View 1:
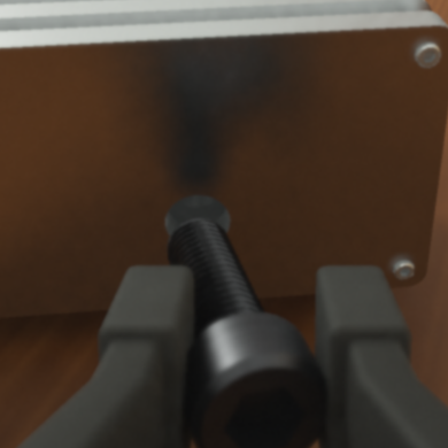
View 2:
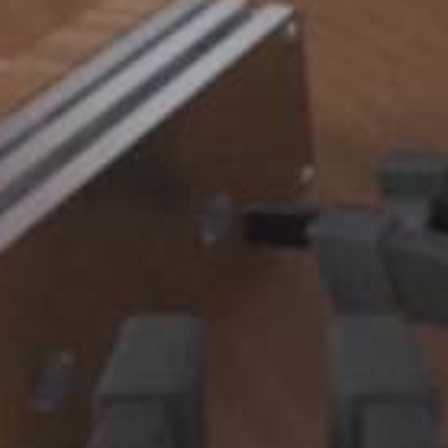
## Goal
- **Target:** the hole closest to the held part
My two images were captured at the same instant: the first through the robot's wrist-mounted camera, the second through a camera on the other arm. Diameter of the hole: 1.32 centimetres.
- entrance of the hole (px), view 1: (197, 222)
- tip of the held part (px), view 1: (197, 245)
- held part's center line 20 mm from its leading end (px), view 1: (218, 300)
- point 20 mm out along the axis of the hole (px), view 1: (200, 286)
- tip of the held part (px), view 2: (251, 222)
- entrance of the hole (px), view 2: (215, 218)
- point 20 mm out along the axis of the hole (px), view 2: (277, 241)
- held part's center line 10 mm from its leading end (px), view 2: (286, 224)
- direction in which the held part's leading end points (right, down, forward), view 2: [-0.87, -0.04, 0.48]
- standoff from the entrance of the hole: 12.5 mm
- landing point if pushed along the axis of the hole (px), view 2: (213, 209)
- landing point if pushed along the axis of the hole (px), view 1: (195, 207)
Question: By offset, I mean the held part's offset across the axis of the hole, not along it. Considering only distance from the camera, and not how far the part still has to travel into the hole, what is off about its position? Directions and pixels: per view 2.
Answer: It is too close to the camera
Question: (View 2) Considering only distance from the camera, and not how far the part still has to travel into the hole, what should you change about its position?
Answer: Move it farther from the camera
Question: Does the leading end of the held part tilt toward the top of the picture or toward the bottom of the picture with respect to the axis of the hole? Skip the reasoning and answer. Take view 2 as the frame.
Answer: down
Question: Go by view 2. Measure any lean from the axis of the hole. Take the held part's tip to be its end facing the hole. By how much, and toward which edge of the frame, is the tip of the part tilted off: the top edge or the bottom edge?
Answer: 13° toward the bottom edge
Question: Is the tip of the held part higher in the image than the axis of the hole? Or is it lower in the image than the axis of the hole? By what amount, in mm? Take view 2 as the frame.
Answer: 2.2 mm higher
